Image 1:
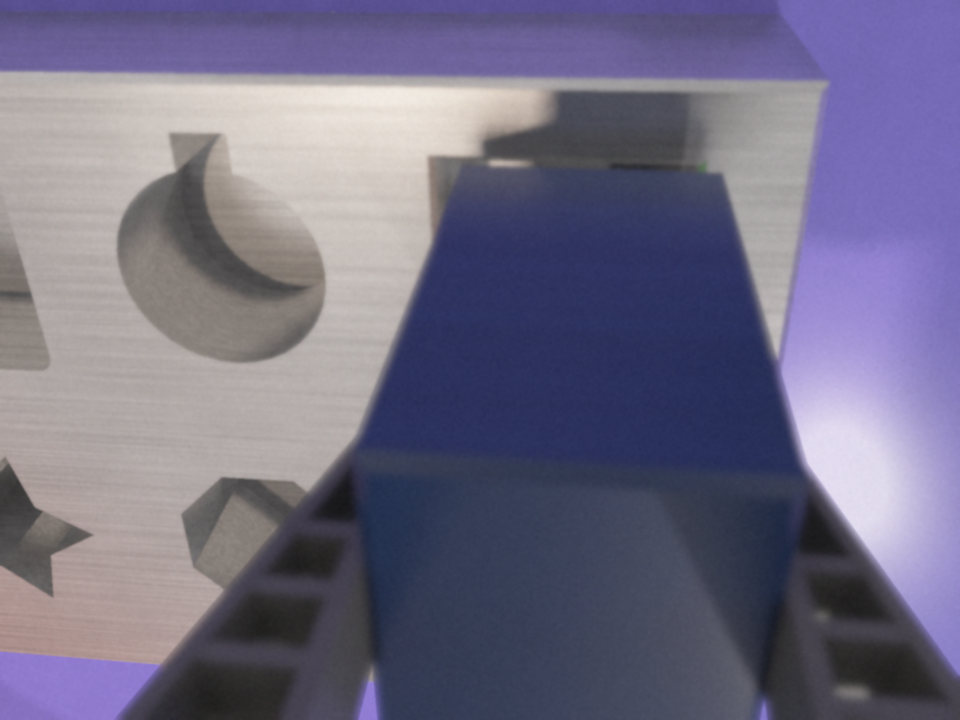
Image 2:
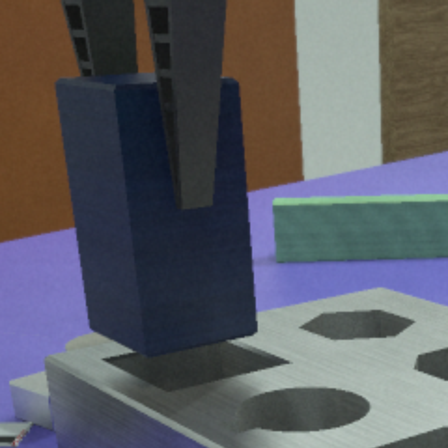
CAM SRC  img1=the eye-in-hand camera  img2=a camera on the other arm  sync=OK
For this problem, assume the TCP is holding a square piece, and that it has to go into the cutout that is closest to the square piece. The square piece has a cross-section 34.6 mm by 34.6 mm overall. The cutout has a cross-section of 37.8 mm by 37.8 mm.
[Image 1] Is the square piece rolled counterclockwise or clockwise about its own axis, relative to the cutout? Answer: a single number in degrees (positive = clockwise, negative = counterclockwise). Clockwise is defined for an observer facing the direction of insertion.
1

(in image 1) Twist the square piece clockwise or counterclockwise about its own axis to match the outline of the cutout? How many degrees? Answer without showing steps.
counterclockwise, 1°

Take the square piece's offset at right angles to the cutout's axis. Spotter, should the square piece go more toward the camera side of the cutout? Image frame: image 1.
No

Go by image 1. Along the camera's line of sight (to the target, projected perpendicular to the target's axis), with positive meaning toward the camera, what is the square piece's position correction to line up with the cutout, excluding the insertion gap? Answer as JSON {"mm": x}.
{"mm": -4.4}

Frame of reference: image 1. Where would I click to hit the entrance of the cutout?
(561, 283)

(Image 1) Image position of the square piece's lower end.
(584, 281)

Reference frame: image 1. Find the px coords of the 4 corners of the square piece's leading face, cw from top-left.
(471, 170), (711, 177), (687, 382), (474, 371)

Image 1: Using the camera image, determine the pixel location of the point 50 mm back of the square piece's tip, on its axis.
(573, 505)

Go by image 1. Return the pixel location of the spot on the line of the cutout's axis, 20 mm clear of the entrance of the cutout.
(555, 349)

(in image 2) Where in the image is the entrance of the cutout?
(195, 360)

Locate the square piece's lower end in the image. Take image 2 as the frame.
(173, 334)

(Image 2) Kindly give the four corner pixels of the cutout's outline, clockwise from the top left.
(105, 359), (219, 334), (287, 362), (169, 390)

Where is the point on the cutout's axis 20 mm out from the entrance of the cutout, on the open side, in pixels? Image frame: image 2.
(188, 291)

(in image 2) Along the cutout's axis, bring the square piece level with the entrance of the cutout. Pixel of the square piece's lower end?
(176, 361)

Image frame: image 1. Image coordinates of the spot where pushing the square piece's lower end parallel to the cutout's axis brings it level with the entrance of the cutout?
(585, 258)

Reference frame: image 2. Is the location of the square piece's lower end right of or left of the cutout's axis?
left

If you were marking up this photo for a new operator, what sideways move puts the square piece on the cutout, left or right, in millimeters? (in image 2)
Right, 5.5 mm
